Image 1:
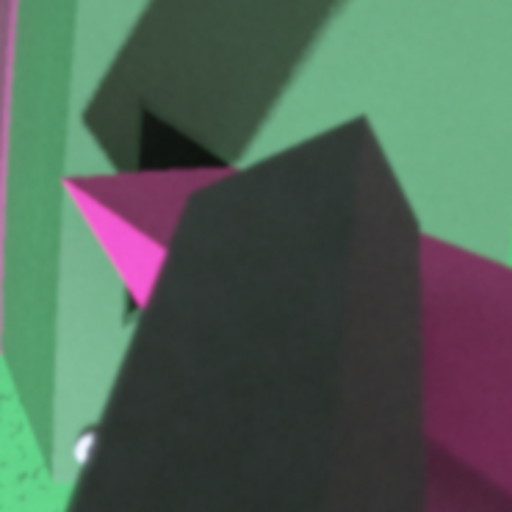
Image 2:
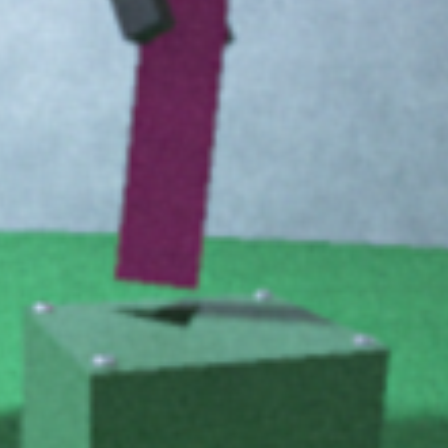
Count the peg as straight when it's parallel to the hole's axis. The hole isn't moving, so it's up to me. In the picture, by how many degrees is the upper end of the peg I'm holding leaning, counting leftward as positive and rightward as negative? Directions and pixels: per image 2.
-4°
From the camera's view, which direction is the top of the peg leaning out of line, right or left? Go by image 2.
Right
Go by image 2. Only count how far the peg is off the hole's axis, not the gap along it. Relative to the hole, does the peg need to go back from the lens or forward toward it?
Forward toward the lens, 6.8 mm.
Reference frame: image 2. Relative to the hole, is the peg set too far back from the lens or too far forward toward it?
Too far back from the lens, 6.8 mm.
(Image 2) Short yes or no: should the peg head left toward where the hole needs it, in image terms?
No
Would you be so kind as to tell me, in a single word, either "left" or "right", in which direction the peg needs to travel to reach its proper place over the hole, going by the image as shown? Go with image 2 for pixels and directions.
right
